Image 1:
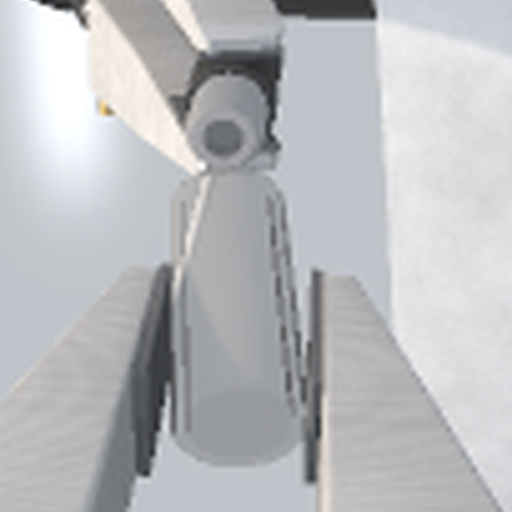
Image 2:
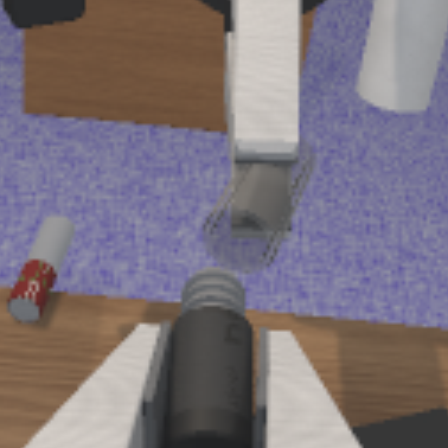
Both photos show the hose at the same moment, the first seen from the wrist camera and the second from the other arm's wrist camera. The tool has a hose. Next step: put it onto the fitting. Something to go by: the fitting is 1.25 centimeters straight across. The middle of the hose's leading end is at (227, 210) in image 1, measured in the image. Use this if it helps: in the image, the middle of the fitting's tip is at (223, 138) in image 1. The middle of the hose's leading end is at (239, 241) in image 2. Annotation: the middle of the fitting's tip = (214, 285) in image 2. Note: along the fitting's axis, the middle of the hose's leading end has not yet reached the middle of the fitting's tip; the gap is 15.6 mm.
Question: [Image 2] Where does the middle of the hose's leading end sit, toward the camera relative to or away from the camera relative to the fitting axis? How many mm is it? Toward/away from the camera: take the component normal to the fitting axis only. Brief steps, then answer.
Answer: Image 2: leading end at (239, 241), fitting at (214, 285)
Image 1: leading end at (227, 210), fitting at (223, 138)
Let g be the gap along the axis, d the offset away from image 2's camera, and s the offset to the right in image 2
s ≈ 4.9 mm
In image 2 it looks 9.4 mm out along the axis: 0.68 g - 0.73 d + 0.02 s = 9.4
In image 1 it looks 2.7 mm across the axis (right is positive): 0.98 d + 0.18 s = 2.7
Solving: g = 15.7 mm, d = 1.9 mm
Final answer: Away, 1.9 mm
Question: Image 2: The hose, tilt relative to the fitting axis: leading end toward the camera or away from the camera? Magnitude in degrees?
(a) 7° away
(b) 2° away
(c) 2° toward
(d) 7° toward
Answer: d
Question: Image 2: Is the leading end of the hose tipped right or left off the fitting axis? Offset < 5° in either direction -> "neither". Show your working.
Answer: Leading end at (239, 241)
30 mm back along its center line: (273, 175)
If it were straight, that would be at (239, 160)
The difference has a component of 33.6 px right
At about 4.21 px/mm, that's 33.6 / 4.21 = 8.0 mm
Its back end leans asin(8.0 / 30) = 15° that way, so its leading end points left
Final answer: Left
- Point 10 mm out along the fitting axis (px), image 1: (218, 162)
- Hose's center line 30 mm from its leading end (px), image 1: (236, 364)
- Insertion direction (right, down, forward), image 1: [0.06, -0.42, 0.91]
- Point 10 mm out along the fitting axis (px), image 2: (215, 251)
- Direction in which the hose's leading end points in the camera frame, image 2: [-0.26, 0.61, -0.75]
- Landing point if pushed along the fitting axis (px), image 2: (238, 292)
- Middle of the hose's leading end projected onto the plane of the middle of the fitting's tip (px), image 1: (234, 168)
